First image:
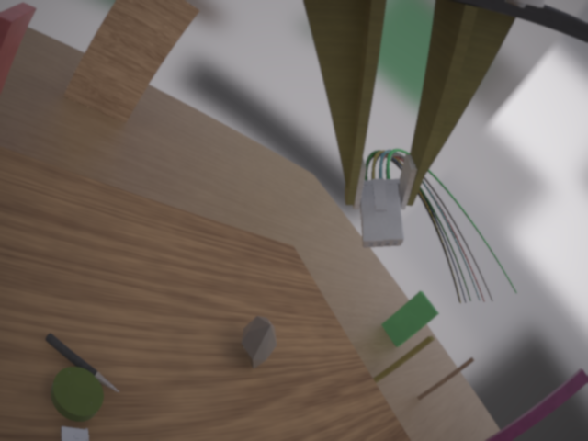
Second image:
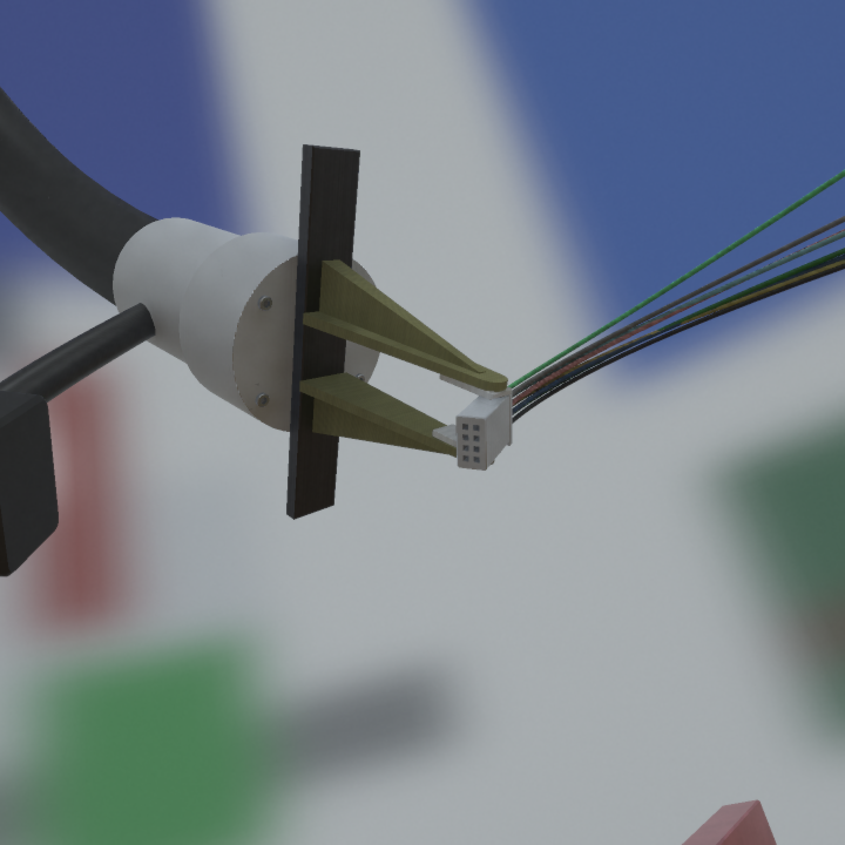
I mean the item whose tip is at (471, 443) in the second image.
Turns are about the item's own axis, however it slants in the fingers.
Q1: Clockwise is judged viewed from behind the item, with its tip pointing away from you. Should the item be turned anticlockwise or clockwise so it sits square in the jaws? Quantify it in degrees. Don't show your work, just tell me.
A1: 9° anticlockwise
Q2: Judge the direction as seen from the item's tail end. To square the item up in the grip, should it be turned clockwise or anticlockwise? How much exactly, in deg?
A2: 9° anticlockwise
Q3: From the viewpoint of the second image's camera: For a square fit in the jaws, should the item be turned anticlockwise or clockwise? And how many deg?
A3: 9° clockwise
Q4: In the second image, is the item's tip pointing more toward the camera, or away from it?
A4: Toward
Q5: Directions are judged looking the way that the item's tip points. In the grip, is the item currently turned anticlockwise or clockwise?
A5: Clockwise
